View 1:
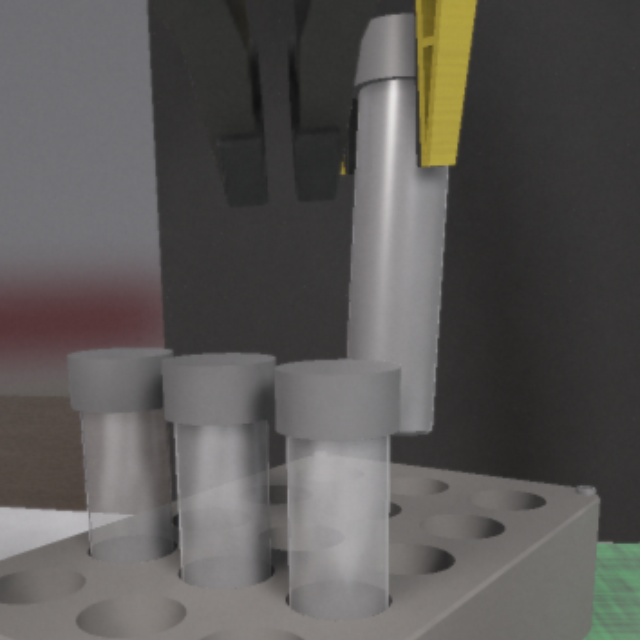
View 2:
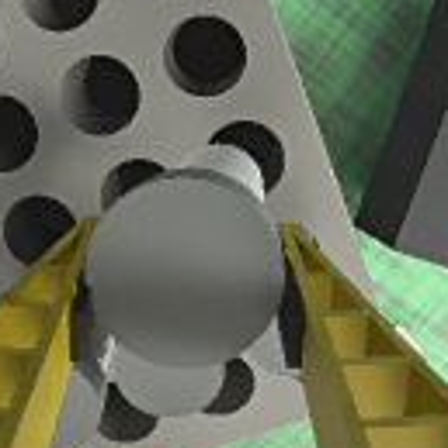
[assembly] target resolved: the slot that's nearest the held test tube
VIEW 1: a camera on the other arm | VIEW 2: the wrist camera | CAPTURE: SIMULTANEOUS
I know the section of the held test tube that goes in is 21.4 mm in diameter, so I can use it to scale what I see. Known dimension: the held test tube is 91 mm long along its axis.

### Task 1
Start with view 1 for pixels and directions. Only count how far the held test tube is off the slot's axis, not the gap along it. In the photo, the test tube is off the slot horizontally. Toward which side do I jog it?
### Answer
The right side
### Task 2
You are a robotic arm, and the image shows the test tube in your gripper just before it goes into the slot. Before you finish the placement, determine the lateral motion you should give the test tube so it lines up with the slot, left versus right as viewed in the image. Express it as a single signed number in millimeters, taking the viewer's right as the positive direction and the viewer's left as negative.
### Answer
+5.1 mm
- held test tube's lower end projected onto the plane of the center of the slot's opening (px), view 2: (219, 162)
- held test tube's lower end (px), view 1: (387, 430)
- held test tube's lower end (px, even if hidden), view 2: (218, 187)
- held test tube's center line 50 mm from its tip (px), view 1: (399, 218)
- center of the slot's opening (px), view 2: (244, 160)
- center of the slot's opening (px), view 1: (407, 558)
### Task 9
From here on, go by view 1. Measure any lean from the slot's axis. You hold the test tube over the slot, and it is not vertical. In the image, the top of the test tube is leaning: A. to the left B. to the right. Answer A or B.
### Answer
B
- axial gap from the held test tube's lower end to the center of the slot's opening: 0.0307 m
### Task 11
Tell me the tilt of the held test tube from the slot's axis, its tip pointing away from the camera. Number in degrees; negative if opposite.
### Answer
-6
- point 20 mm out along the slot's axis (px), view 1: (408, 479)
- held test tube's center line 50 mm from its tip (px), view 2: (204, 222)
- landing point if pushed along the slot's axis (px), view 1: (386, 551)
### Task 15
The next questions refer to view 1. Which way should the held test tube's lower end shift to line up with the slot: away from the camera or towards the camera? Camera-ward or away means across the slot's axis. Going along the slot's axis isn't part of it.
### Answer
towards
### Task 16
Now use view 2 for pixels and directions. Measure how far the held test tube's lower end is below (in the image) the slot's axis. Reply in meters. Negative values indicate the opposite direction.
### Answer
+0.0006
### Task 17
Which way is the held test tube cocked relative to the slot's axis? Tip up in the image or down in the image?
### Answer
down
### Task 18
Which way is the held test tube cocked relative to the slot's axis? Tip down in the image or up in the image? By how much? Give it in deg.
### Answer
down, 6°
